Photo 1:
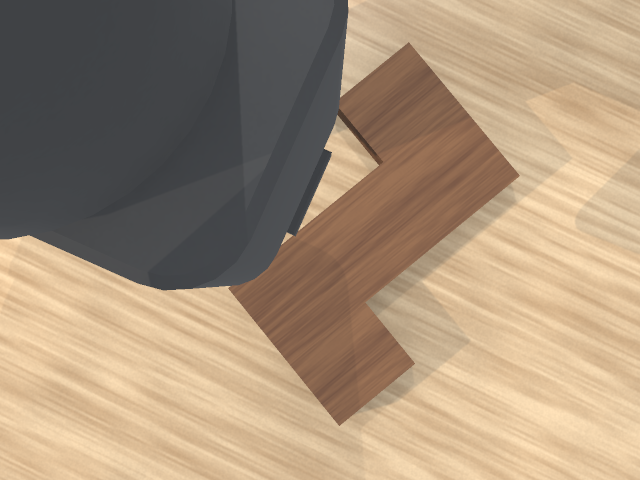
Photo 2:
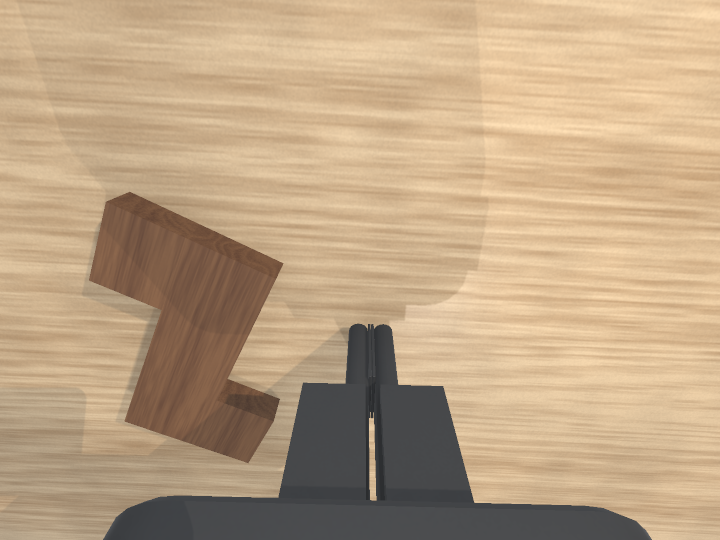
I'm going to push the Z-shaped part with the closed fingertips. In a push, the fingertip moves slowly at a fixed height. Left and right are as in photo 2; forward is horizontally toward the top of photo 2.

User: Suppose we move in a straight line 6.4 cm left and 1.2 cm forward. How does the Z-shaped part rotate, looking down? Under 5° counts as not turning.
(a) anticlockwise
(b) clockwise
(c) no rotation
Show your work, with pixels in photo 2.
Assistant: The push goes from (370, 343) to (185, 313).
In photo 2, it goes mostly left.
The center of mass is at (198, 348).
The push's line passes above the center of mass.
Pushing left, above the center of mass, turns it counterclockwise.
Answer: a

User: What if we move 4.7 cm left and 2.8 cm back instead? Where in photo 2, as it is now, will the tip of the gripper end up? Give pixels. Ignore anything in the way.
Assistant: (250, 399)
